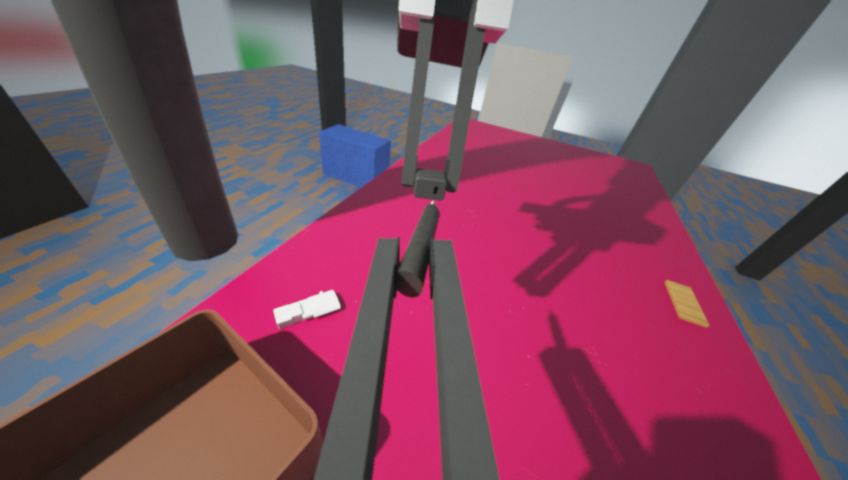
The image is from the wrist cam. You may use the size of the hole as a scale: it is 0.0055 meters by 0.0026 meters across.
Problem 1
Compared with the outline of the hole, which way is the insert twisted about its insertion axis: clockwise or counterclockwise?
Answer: It's twisted counterclockwise.
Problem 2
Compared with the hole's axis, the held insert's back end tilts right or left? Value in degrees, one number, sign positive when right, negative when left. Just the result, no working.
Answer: -10
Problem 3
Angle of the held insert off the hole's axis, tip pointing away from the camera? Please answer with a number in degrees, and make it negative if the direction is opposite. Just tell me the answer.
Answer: 3
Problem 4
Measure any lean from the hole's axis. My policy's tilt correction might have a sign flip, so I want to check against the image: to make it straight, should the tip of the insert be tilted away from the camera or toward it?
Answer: The tip should be tilted toward the camera.
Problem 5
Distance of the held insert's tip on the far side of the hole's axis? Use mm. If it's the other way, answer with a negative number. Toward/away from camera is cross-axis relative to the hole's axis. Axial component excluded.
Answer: -0.5
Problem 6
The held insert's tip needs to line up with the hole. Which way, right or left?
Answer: right
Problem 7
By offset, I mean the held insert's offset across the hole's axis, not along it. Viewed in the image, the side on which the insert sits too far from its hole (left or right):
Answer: Left
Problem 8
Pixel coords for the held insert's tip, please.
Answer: [434, 204]
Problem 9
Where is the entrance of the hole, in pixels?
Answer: [435, 190]
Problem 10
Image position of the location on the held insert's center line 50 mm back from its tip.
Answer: [416, 259]
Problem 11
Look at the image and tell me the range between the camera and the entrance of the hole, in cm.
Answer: 16.9 cm
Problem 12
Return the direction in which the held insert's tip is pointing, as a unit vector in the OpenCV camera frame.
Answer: [0.19, -0.52, 0.83]
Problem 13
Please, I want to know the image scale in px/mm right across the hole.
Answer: 1.7
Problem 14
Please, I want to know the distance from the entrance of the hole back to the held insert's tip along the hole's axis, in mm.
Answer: 19.7 mm
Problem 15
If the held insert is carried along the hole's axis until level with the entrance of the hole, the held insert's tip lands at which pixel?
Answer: [433, 190]
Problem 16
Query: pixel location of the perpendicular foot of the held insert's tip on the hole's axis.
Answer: [437, 205]
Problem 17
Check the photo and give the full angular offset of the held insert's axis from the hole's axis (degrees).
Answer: 10°
